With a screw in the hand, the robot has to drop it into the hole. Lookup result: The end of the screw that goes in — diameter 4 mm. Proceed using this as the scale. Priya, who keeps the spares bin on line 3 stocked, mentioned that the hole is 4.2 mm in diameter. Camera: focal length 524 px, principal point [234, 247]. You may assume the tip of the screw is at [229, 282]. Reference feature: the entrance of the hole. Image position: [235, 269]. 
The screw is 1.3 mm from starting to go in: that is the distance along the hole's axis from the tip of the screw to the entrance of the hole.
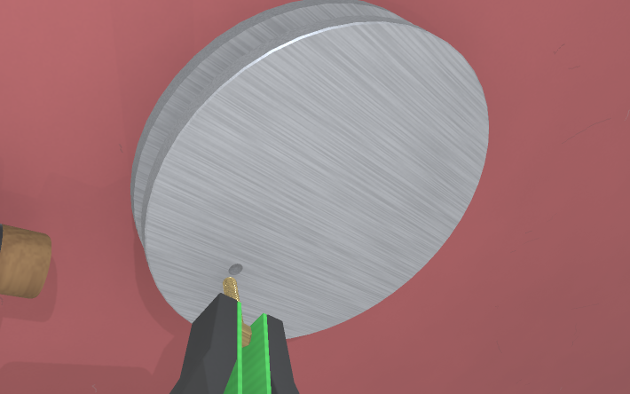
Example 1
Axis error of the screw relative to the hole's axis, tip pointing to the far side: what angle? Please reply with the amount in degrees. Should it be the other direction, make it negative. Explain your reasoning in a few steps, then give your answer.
Tip at [229, 282]
10 mm back along its center line: [232, 304]
If it were straight, that would be at [241, 307]
The difference has a component of 5.3 px to the near side
At about 2.45 px/mm, that's 5.3 / 2.45 = 2.2 mm
Its tail end leans asin(2.2 / 10) = 13° that way, so its tip points to the far side
So: 13

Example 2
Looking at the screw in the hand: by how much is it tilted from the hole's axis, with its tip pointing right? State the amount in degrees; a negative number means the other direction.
10

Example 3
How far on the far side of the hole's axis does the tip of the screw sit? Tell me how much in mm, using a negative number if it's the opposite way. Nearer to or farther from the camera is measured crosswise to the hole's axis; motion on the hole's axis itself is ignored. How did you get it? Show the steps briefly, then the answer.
Tip at [229, 282], hole at [235, 269]
Gap along the axis ≈ 1.3 mm
Pushed straight in, it lands at [228, 279]
Its miss has a component of 5.5 px to the far side
Scale that way ≈ 2.46 px/mm
Offset = 5.5 / 2.46 = 2.2 mm
So: 2.2

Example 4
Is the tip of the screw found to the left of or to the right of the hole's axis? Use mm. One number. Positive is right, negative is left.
-3.1

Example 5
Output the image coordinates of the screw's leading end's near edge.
[227, 277]

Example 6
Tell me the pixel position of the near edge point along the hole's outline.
[233, 264]

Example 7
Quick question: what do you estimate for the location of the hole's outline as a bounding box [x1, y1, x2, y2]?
[228, 263, 242, 275]

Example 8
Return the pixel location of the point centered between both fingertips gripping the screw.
[237, 322]

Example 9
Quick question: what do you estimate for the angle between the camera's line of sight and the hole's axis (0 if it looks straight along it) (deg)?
46 degrees

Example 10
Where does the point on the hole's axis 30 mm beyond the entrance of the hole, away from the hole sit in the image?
[276, 350]

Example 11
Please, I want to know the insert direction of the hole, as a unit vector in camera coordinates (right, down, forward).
[-0.32, -0.61, 0.72]

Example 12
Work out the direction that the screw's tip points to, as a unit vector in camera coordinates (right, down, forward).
[-0.10, -0.52, 0.85]
